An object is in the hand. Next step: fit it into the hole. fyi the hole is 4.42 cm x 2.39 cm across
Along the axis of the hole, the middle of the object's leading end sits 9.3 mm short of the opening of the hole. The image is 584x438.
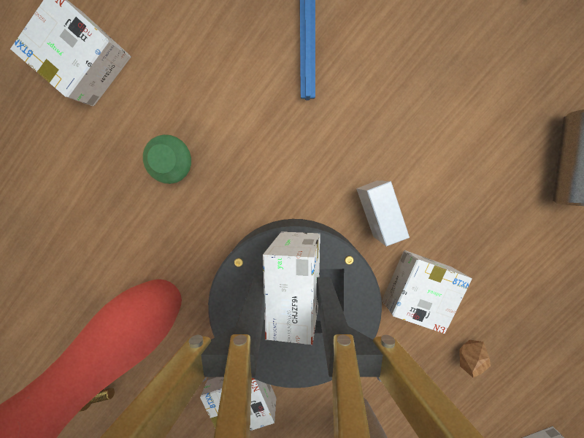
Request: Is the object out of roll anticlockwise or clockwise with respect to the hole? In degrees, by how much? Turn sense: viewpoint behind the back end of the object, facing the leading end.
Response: clockwise, 1°
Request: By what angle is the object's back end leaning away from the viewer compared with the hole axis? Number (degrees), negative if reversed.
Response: 1
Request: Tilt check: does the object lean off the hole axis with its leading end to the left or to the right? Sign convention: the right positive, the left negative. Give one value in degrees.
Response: 10
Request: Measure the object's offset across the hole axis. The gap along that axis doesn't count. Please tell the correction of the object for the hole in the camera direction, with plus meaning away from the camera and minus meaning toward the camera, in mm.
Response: +30 mm
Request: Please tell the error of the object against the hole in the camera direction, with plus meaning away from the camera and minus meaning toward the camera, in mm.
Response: -30 mm
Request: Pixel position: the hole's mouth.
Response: (325, 301)
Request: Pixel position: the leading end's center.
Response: (300, 266)
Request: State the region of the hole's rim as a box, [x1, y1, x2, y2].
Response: [306, 268, 344, 333]
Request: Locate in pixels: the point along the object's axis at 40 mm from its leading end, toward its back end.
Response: (288, 301)
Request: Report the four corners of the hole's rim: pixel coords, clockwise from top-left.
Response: (306, 269), (344, 268), (343, 332), (307, 333)
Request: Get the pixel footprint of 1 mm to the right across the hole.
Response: 1.5
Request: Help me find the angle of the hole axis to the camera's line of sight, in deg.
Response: 27°
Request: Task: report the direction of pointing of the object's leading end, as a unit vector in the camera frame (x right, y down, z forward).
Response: [0.17, -0.21, 0.96]
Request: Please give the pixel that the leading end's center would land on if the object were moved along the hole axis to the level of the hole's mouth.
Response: (300, 261)
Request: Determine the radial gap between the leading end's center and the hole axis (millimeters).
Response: 32 mm
